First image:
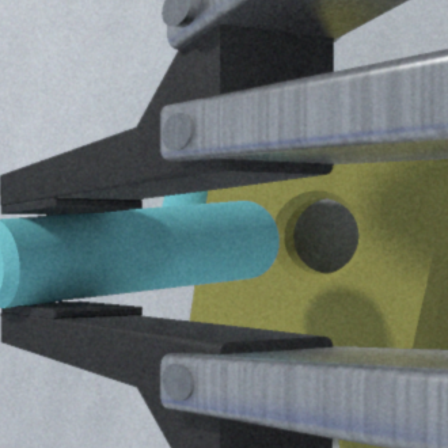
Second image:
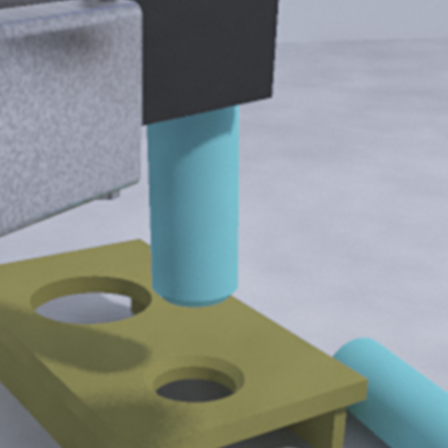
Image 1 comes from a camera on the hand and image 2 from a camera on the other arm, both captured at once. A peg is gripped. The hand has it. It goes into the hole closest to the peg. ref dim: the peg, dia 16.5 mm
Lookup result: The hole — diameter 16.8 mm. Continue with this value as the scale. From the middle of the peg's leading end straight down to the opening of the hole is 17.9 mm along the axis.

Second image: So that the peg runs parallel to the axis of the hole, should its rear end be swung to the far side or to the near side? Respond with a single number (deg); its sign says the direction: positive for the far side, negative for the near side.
-2
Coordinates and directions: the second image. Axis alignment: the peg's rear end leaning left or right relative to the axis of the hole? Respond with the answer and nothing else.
left
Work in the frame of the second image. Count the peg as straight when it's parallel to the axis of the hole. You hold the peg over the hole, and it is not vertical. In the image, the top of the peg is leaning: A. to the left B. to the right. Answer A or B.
A
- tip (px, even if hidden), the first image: (250, 239)
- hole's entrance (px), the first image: (313, 237)
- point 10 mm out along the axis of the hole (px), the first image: (278, 238)
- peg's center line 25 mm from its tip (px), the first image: (154, 248)
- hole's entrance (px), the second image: (194, 377)
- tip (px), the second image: (195, 295)
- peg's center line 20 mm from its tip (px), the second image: (193, 193)
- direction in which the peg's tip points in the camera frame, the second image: [-0.01, 0.91, 0.41]
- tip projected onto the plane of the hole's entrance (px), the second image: (194, 377)
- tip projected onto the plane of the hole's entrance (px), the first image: (313, 236)
